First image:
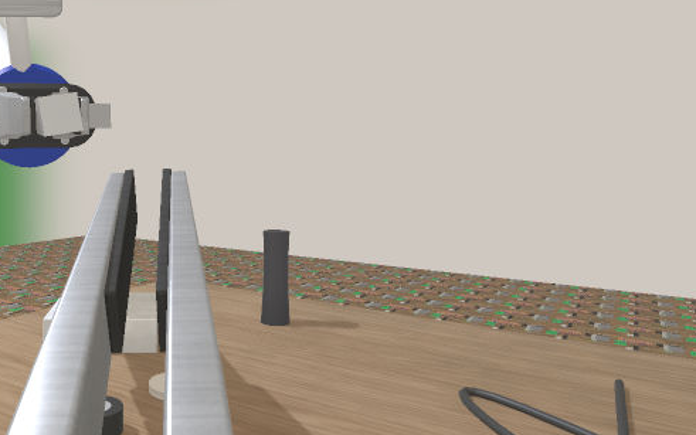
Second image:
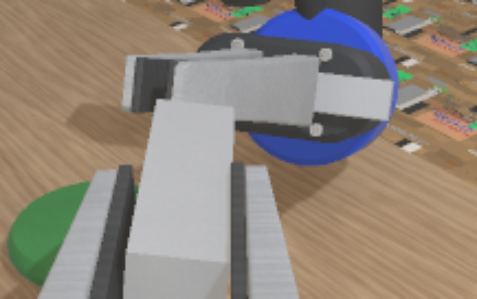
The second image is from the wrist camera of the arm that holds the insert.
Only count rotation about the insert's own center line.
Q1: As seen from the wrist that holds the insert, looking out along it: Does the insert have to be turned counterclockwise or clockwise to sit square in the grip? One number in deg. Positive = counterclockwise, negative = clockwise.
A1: 9
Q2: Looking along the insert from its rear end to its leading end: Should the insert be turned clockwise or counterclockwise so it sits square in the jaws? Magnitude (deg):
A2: 9° counterclockwise
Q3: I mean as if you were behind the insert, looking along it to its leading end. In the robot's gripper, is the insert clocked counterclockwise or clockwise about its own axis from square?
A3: Clockwise
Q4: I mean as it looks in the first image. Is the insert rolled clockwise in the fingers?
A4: No
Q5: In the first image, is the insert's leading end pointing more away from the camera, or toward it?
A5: Toward
